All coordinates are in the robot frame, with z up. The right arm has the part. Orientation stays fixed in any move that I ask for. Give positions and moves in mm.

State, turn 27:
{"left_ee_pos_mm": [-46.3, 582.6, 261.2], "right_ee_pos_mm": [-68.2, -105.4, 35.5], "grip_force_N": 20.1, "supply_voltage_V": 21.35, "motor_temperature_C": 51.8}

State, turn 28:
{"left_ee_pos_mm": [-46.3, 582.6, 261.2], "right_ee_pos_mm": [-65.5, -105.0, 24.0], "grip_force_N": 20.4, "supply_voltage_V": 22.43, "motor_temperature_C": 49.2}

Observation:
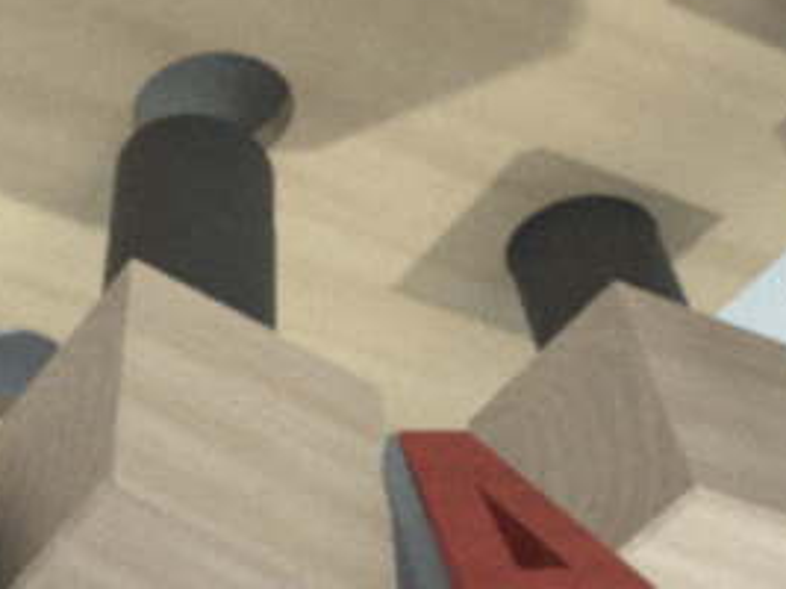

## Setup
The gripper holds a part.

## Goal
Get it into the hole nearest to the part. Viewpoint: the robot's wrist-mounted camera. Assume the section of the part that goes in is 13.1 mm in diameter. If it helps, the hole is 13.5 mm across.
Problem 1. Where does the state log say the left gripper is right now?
[-46.3, 582.6, 261.2]
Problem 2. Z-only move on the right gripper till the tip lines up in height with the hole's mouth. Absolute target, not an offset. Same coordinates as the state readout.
[-65.5, -105.0, 20.6]
